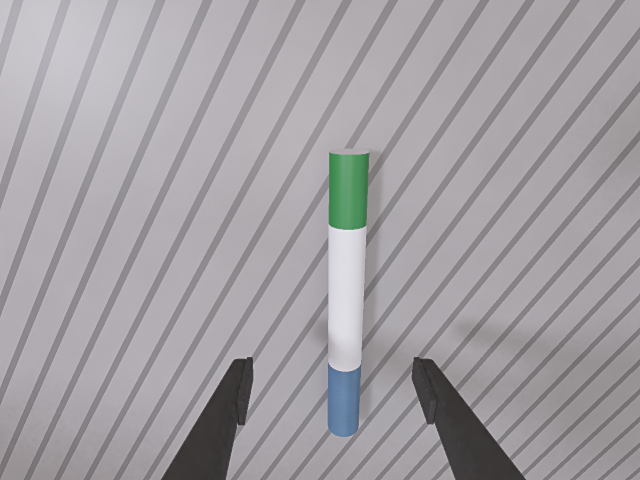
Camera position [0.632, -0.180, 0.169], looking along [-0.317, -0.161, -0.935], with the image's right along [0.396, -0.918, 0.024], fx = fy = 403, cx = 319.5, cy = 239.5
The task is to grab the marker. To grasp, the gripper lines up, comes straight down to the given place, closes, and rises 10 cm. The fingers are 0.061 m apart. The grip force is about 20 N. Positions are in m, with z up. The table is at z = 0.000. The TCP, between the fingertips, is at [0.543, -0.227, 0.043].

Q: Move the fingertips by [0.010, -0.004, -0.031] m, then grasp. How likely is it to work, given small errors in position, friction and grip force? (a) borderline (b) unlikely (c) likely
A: a

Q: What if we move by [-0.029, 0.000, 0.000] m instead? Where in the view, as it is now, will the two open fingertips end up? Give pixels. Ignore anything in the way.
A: [228, 422] and [378, 421]

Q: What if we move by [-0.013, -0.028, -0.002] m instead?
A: [307, 411] and [456, 410]

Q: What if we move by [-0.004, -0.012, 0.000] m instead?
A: [278, 384] and [433, 384]

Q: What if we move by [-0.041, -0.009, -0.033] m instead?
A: [250, 392] and [373, 392]
